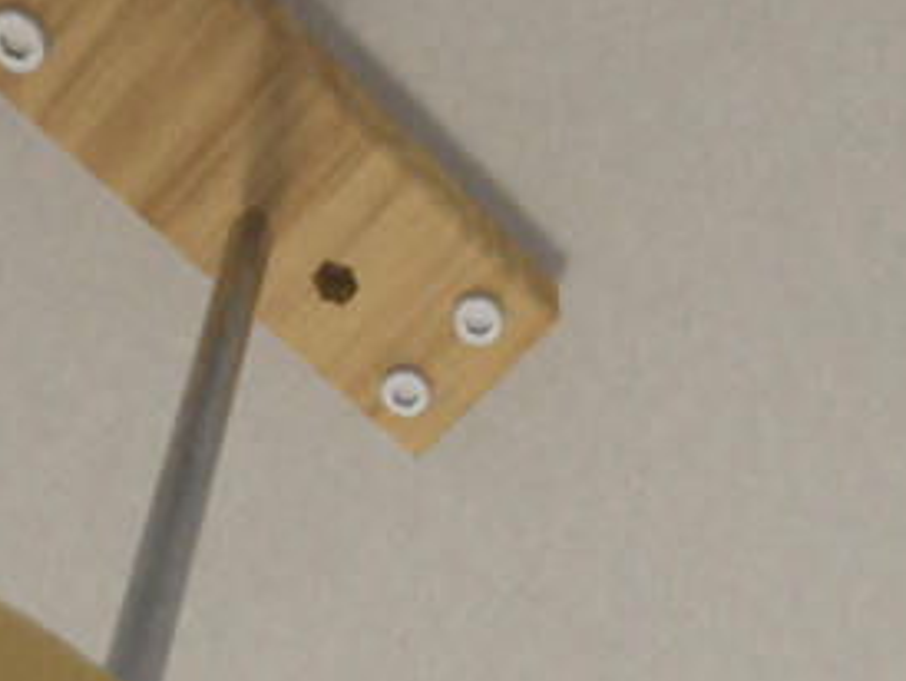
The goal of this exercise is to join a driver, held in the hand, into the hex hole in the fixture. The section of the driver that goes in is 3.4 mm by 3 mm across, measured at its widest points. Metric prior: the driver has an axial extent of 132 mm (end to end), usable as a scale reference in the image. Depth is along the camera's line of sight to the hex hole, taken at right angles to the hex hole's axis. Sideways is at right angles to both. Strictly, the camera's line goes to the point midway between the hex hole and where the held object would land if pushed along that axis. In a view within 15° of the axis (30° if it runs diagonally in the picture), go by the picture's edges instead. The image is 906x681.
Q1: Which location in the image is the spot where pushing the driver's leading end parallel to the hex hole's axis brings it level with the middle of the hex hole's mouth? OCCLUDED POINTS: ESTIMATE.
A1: (257, 212)
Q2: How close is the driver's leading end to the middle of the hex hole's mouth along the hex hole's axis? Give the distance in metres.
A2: 0.0030 m
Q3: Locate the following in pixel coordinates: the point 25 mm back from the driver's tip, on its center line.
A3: (213, 378)
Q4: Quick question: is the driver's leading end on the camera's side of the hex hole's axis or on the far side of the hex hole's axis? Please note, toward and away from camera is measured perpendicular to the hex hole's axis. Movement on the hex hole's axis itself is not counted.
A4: camera's side
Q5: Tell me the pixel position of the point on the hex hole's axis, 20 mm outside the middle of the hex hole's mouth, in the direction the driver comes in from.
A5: (321, 390)
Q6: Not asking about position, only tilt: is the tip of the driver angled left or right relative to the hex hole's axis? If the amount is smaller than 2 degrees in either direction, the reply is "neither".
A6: neither
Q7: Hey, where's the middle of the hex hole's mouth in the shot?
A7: (335, 283)
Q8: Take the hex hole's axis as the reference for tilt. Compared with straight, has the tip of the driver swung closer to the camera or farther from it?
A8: closer
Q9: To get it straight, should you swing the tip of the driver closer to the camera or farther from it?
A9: farther
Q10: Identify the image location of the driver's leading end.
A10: (254, 227)
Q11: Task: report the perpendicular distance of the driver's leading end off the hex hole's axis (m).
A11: 0.0081
